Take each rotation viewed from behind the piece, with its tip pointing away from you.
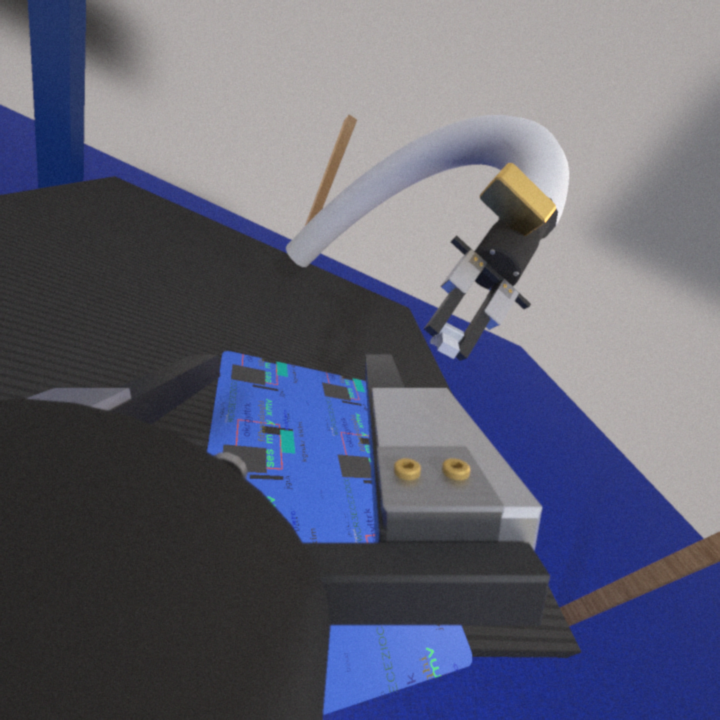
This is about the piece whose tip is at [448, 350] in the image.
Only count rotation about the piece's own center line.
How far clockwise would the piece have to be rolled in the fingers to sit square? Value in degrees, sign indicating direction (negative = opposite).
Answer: -13
